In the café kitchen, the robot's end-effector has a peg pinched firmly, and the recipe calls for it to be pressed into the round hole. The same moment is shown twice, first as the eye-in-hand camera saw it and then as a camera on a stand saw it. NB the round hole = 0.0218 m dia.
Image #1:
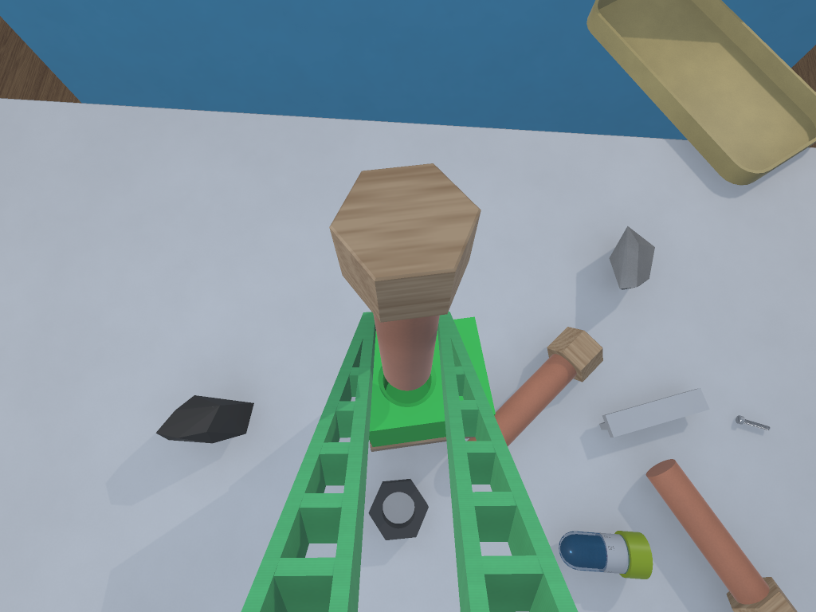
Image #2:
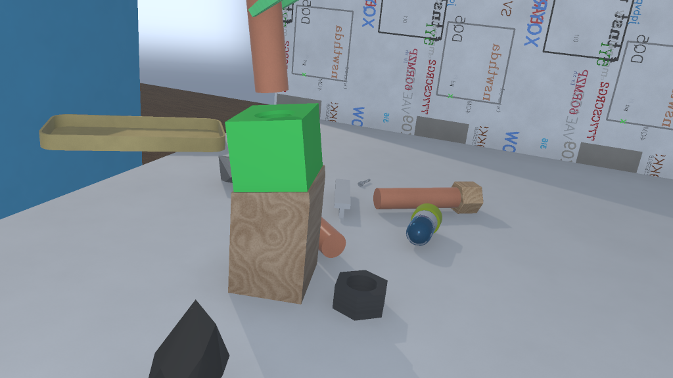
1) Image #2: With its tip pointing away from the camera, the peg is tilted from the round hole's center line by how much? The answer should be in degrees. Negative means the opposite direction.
0.1
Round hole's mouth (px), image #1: [407, 378]
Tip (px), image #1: [407, 366]
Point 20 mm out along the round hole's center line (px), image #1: [407, 364]
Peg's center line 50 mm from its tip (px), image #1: [406, 319]
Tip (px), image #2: [272, 90]
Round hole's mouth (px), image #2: [275, 114]
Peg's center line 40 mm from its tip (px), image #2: [265, 21]
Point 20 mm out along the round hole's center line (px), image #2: [272, 81]
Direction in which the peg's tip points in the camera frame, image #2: [0.05, 0.95, 0.32]
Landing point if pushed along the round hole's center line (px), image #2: [274, 114]
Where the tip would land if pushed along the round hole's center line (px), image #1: [407, 376]
